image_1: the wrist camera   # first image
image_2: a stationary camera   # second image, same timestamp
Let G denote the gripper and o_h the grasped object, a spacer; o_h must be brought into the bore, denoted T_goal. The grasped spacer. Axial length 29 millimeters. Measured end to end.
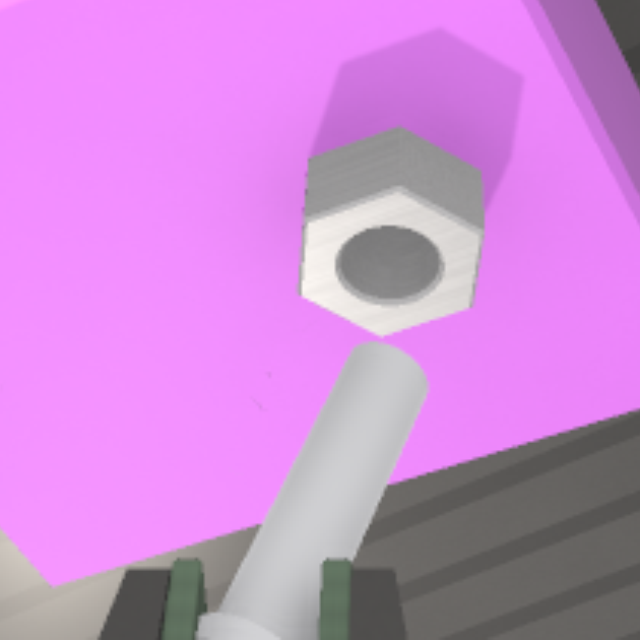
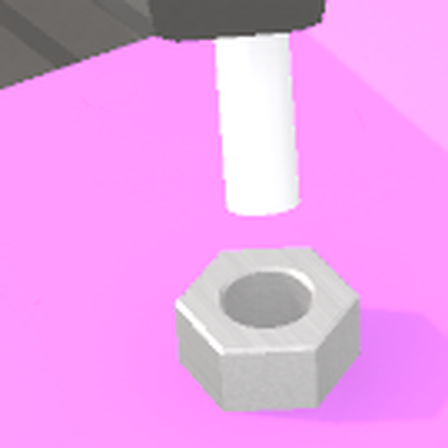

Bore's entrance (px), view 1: [389, 266]
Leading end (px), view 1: [387, 374]
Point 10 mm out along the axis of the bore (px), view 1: [388, 354]
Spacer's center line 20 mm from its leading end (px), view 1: [289, 580]
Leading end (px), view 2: [263, 204]
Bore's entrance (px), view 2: [267, 296]
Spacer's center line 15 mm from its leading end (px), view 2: [253, 61]
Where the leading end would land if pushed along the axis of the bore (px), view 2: [267, 296]
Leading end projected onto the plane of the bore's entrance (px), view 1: [389, 266]

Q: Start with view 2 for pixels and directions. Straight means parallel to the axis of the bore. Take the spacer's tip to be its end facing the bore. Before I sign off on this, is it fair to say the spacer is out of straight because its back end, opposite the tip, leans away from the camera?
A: Yes

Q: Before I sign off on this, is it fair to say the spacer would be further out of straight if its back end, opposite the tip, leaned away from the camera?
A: Yes

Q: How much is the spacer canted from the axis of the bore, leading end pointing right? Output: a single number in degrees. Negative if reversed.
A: 1

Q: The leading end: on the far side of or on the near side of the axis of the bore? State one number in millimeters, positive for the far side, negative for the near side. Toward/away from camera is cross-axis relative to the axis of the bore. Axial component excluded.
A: 0

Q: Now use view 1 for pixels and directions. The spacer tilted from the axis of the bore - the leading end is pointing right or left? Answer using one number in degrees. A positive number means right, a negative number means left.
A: 21

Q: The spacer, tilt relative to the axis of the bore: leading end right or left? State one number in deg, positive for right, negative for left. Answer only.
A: 21
